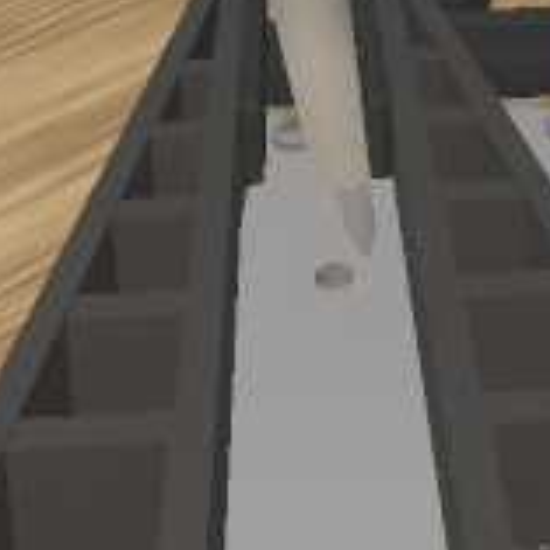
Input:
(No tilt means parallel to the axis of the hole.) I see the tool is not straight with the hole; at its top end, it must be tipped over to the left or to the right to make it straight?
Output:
It must be tipped to the right.
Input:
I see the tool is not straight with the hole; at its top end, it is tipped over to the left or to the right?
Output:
It is tipped to the left.
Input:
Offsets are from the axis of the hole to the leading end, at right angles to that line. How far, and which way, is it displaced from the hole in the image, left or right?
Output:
4 mm right
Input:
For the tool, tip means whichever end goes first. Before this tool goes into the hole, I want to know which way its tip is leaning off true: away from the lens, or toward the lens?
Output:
Away from the lens
